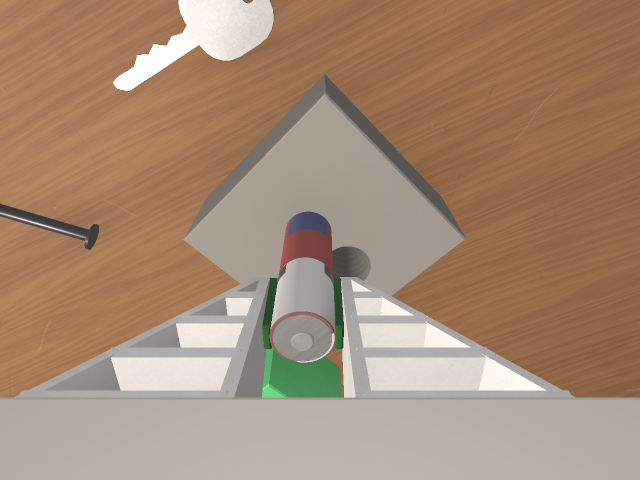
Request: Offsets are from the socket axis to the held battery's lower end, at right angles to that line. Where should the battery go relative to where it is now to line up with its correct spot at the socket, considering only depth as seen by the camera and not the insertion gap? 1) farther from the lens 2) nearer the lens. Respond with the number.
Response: 1
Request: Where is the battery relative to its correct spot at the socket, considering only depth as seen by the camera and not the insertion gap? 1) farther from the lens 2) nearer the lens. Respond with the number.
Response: 2
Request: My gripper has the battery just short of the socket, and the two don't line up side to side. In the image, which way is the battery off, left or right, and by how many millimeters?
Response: Left, 12.1 mm
